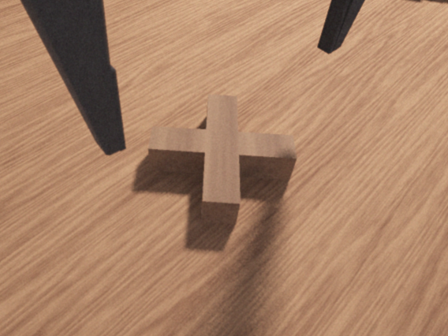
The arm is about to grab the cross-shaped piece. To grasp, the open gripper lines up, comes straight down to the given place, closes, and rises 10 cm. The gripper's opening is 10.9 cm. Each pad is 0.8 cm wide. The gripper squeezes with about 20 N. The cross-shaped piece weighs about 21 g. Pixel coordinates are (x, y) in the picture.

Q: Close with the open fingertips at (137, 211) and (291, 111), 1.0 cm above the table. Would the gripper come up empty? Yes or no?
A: No
